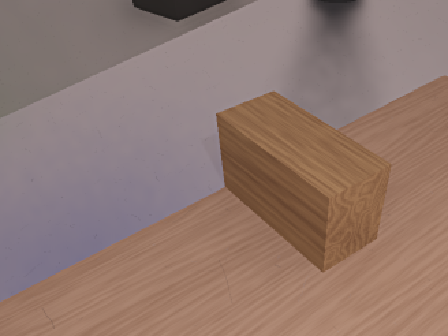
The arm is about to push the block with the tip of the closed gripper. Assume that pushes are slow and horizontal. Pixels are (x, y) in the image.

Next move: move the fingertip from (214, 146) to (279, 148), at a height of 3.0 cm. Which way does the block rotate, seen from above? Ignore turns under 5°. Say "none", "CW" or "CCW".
CW
